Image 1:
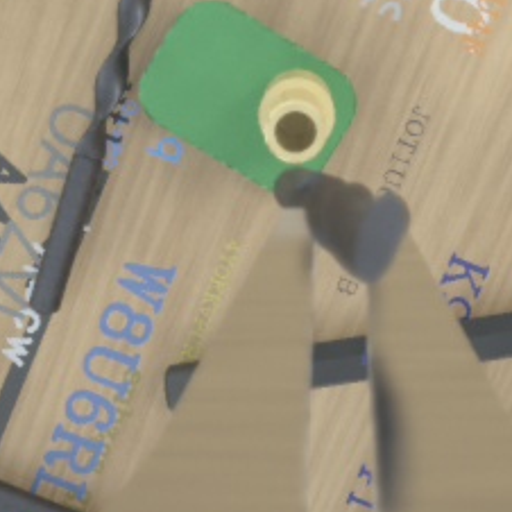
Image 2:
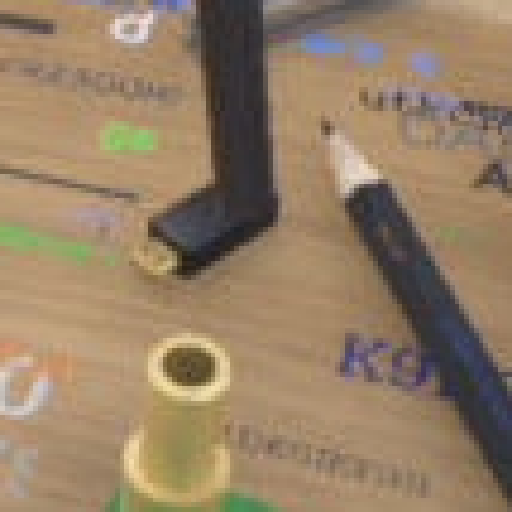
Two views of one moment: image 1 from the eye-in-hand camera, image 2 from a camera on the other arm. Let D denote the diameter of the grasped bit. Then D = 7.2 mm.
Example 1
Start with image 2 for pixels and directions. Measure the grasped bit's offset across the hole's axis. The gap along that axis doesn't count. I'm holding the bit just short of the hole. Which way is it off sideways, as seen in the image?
Right.
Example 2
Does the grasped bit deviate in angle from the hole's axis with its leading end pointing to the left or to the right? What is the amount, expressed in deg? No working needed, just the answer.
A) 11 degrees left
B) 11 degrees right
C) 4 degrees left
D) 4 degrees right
B
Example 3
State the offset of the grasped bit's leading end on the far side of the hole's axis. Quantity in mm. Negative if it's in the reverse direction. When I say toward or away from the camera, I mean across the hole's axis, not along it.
2
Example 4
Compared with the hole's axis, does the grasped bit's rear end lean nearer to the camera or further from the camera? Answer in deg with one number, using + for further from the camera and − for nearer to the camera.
2
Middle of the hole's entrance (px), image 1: (295, 132)
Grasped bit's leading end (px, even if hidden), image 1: (295, 189)
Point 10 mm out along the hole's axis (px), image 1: (294, 140)
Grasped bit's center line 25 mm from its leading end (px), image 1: (310, 197)
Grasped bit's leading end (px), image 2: (246, 207)
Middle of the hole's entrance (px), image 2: (189, 366)
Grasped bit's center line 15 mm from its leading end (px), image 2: (237, 107)
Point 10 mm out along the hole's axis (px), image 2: (196, 317)
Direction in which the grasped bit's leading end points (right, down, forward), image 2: [0.20, 0.71, 0.68]
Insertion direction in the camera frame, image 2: [0.03, 0.66, 0.75]
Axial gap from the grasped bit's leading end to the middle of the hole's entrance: 29 mm
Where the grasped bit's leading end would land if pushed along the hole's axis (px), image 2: (221, 362)
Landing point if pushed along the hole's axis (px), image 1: (297, 156)
